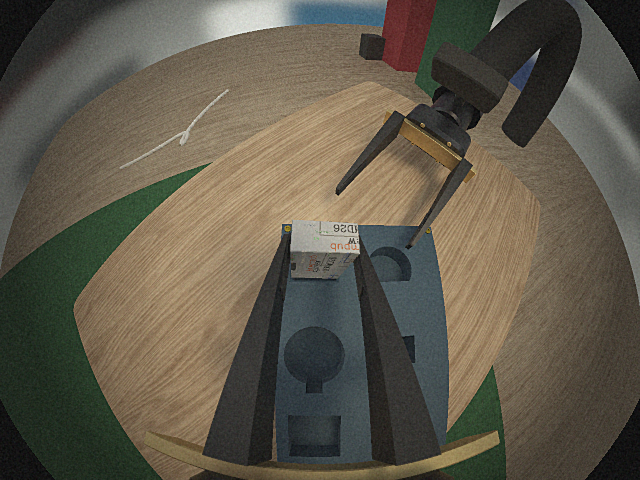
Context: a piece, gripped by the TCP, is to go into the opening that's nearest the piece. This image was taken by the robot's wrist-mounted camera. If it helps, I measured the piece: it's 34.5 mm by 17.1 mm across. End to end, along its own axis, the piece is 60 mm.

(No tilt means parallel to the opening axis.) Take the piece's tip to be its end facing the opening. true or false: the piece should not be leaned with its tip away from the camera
true
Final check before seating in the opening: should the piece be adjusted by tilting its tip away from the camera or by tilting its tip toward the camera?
It should be adjusted by tilting its tip 3° toward the camera.
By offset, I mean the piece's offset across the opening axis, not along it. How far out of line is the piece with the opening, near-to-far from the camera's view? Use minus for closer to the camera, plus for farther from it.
-2 mm
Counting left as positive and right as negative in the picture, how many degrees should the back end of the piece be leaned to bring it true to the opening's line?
5°
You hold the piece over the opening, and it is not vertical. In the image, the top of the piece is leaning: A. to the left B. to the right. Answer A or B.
B
